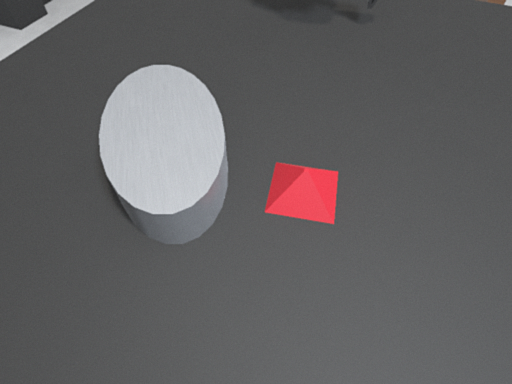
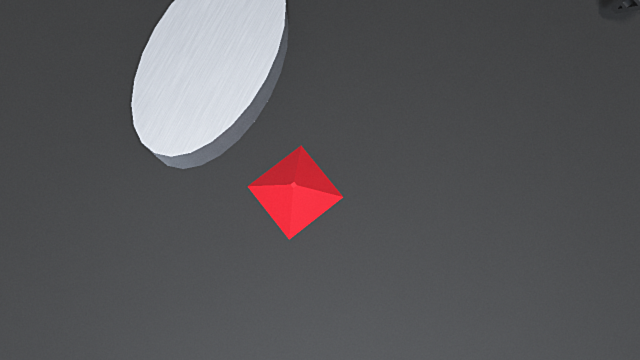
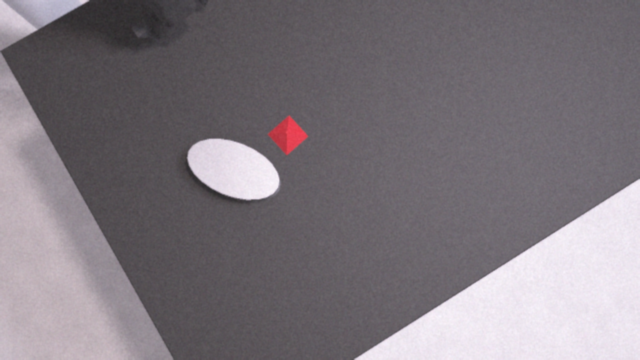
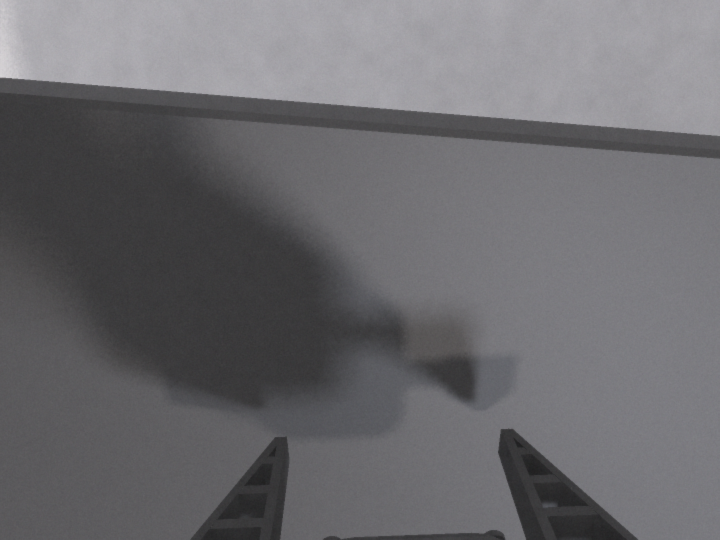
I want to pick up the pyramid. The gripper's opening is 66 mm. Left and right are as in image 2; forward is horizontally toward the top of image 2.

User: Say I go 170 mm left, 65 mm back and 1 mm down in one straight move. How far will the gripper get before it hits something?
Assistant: About 144 mm
